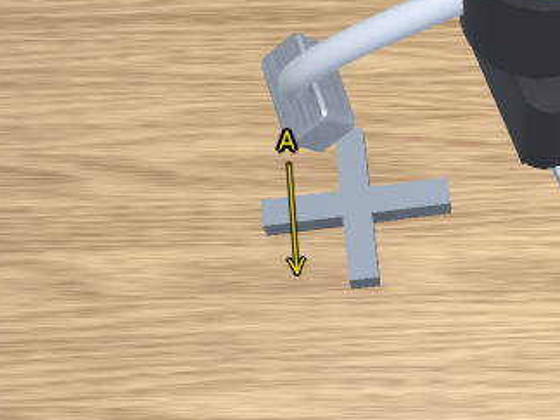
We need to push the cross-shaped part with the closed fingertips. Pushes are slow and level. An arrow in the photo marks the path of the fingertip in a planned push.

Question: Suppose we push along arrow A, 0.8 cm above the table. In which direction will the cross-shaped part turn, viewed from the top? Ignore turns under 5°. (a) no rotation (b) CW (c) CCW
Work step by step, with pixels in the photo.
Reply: The push goes from (288, 164) to (297, 272).
In the photo, it goes mostly down.
The center of mass is at (357, 206).
The push's line passes left of the center of mass.
Pushing down, left of the center of mass, turns it counterclockwise.
Answer: c
